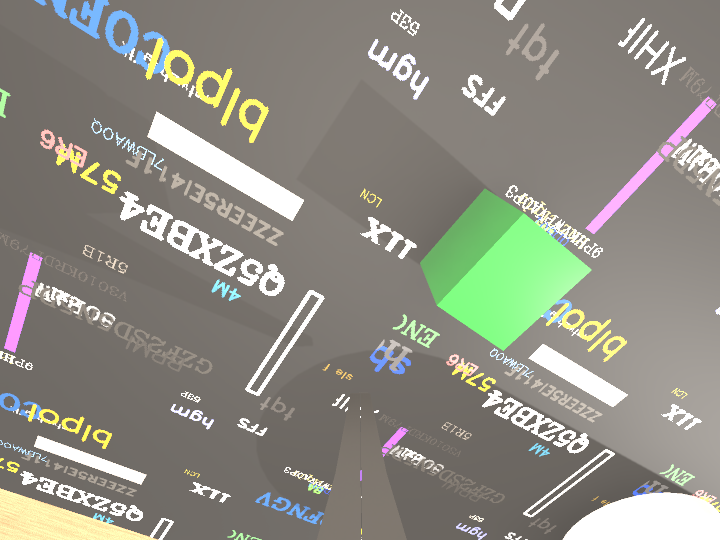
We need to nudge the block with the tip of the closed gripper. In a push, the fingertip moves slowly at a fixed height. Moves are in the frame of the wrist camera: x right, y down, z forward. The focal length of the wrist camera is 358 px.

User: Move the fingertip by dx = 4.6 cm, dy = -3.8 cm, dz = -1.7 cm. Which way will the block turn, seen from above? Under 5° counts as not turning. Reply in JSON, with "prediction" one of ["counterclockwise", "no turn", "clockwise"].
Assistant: {"prediction": "counterclockwise"}

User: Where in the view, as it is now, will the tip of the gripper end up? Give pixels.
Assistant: [499, 299]

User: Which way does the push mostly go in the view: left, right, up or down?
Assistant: right

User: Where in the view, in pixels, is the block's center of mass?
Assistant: [493, 265]
